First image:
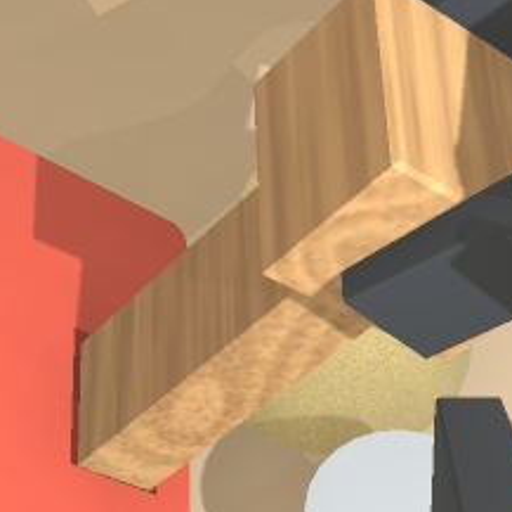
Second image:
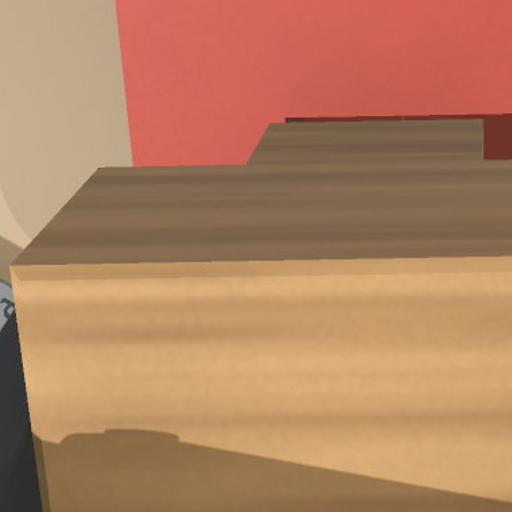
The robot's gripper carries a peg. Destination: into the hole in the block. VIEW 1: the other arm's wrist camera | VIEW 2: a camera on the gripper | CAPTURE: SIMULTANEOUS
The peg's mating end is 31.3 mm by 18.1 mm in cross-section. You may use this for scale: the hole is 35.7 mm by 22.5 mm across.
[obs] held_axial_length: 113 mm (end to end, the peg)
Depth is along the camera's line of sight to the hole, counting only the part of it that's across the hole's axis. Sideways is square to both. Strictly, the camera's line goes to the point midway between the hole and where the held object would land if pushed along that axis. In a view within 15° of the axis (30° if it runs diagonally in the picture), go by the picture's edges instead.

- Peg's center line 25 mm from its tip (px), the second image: (368, 226)
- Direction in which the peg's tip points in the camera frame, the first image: [-0.63, 0.41, 0.66]
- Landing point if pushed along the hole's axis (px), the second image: (380, 176)
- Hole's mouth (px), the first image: (115, 410)
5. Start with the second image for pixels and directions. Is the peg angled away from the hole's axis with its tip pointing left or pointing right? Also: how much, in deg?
0°
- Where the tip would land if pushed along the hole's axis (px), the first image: (107, 422)
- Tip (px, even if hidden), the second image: (379, 180)
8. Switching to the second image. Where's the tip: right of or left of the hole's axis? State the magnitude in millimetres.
4.5 mm left
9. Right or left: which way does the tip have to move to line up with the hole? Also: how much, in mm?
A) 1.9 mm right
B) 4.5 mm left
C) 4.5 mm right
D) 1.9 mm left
C
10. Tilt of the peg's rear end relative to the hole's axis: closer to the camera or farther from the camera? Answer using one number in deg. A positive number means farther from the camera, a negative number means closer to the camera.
-1
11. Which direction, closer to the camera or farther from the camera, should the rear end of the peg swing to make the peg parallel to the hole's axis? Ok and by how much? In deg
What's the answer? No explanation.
1° farther
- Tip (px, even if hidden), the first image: (112, 418)
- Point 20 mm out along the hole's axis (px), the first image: (168, 368)
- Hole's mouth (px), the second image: (408, 189)
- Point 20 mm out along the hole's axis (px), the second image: (401, 228)
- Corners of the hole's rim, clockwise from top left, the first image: (74, 326), (156, 362), (156, 495), (70, 463)
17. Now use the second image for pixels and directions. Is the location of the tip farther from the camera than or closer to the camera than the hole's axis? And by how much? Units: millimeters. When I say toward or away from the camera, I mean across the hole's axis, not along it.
1.2 mm closer
